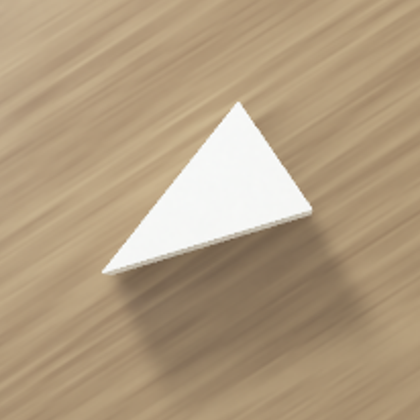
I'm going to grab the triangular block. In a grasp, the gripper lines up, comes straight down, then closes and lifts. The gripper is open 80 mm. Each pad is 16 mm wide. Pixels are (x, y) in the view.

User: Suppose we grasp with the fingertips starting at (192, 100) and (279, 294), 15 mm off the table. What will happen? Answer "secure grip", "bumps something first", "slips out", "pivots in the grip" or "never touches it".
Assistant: secure grip
